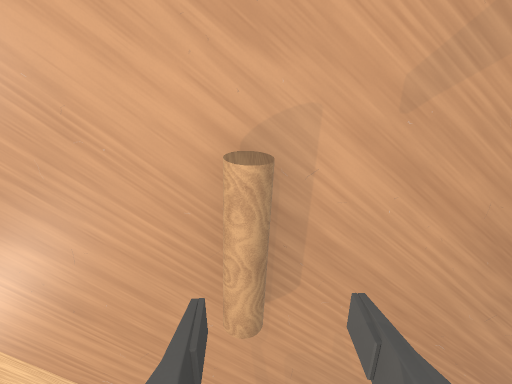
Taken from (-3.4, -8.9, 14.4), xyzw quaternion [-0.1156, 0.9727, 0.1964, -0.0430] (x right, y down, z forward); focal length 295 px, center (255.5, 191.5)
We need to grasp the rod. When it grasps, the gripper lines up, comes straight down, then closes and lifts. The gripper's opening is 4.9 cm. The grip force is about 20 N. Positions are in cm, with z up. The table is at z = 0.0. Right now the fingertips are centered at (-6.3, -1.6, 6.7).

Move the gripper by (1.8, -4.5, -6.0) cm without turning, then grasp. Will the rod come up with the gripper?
No

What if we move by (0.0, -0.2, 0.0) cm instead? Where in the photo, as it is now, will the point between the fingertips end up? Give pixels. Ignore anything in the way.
(279, 307)
